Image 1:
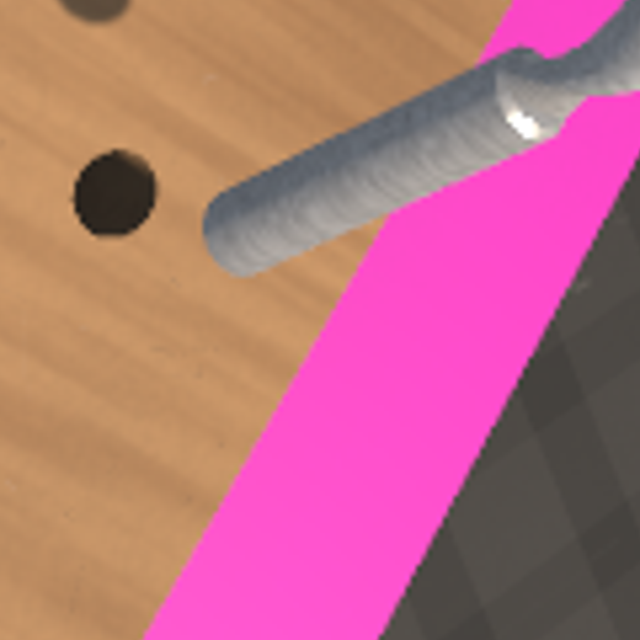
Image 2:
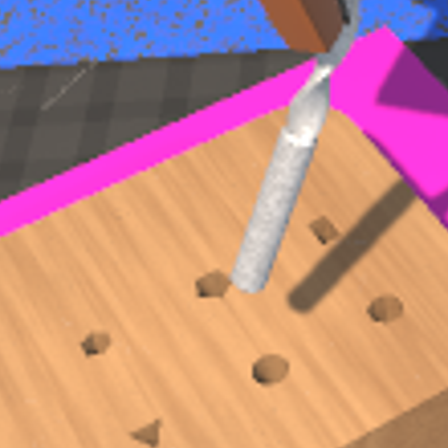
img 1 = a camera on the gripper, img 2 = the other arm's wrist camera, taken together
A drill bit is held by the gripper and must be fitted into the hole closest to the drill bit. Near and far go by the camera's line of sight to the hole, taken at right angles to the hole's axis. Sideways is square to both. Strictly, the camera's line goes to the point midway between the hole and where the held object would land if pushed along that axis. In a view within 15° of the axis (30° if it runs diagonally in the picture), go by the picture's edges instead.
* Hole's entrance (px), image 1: (115, 193)
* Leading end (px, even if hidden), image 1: (233, 235)
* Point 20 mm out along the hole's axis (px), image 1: (232, 233)
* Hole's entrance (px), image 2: (270, 369)
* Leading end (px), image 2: (247, 283)
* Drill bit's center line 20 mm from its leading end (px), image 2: (286, 171)
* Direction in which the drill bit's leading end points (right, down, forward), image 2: [-0.33, 0.82, 0.47]
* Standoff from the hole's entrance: 20.4 mm
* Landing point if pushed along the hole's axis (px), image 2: (269, 369)
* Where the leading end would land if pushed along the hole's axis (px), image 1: (114, 194)
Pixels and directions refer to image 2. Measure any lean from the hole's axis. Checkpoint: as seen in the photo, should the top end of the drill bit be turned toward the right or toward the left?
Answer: left
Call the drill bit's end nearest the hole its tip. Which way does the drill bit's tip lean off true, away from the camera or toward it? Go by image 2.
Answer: Toward
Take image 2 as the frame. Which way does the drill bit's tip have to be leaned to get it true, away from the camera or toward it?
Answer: Away
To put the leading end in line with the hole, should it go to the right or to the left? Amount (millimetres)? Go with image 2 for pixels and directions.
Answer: 0.1 mm right
